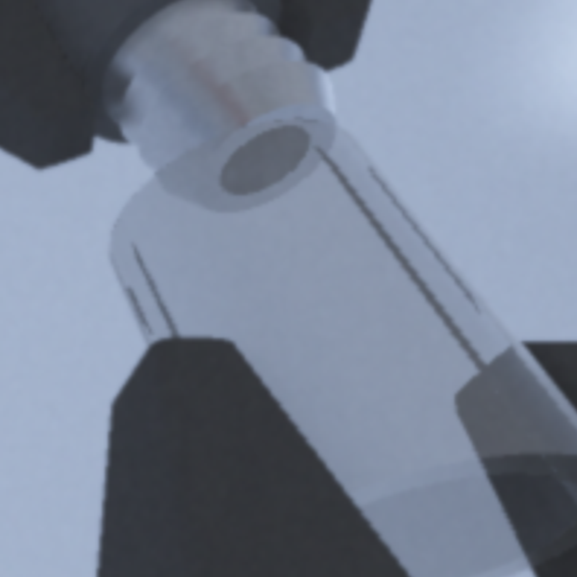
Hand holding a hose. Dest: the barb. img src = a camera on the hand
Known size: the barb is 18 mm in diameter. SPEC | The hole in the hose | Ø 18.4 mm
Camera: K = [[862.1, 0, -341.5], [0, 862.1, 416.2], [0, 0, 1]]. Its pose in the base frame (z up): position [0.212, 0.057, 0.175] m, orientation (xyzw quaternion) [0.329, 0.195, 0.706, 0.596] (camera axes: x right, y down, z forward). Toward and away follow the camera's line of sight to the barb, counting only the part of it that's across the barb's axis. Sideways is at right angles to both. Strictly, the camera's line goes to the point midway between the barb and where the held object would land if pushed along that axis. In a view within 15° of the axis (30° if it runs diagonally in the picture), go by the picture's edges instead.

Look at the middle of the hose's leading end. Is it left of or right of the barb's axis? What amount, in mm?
5.3 mm left
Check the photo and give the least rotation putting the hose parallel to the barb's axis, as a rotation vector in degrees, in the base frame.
[-1, 2, -7]
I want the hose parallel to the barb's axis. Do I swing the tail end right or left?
Right
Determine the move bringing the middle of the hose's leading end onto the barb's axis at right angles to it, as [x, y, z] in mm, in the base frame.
[0.3, 8.1, 1.8]
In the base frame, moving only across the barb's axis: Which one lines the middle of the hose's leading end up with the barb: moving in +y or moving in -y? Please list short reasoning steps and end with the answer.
Move right ≈ 5.3 mm, along [-0.07, 0.79, -0.61]
Move away from the camera ≈ 6.4 mm, along [0.10, 0.61, 0.78]
y: 5.3 × 0.79 + 6.4 × 0.61 = 8.1 mm
Final answer: +y
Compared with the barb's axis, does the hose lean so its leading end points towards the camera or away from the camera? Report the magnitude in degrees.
6° away
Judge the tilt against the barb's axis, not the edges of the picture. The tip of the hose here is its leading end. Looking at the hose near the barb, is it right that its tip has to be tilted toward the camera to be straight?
Yes
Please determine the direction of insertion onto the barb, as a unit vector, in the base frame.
[0.99, -0.01, -0.12]
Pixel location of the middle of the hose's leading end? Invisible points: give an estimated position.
(231, 217)
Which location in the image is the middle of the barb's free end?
(264, 161)
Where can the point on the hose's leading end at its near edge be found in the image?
(177, 154)
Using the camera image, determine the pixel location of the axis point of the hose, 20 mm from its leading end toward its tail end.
(318, 364)
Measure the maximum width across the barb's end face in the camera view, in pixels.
160
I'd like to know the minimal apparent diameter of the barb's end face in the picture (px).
79
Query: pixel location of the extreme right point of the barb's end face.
(333, 114)
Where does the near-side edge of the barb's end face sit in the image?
(238, 129)
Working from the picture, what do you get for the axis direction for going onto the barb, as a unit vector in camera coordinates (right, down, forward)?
[-0.11, -0.79, 0.61]
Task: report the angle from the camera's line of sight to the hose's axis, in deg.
49
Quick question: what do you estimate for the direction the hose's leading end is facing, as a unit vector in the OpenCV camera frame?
[0.02, -0.79, 0.61]
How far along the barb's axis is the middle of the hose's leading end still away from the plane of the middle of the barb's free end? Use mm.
8.4 mm
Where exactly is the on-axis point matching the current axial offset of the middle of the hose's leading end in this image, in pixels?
(308, 211)
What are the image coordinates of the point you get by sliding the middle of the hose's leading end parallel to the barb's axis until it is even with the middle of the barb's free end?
(191, 166)
